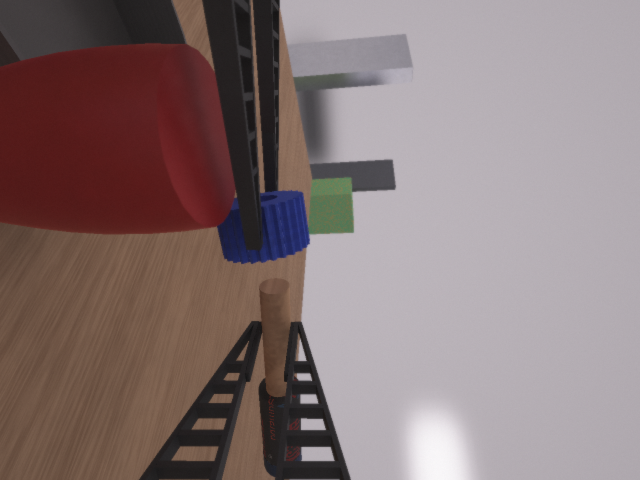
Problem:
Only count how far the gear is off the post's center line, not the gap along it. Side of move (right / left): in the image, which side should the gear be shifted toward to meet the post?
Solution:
Right

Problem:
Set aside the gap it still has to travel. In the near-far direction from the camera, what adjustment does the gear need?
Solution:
Move it farther from the camera.

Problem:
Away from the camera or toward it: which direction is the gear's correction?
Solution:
Away from the camera.

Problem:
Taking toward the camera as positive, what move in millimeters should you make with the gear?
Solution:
-9 mm

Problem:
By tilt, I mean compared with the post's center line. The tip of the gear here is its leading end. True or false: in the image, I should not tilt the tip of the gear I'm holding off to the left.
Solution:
False

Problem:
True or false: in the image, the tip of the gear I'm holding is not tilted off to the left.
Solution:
True

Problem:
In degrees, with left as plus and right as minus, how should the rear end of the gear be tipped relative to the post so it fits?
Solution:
-7°

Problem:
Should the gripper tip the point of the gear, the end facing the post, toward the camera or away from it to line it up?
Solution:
Away from it

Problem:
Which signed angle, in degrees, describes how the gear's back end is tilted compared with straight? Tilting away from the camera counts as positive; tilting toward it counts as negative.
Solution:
+8°

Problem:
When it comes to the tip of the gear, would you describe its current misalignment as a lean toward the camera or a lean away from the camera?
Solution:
Toward
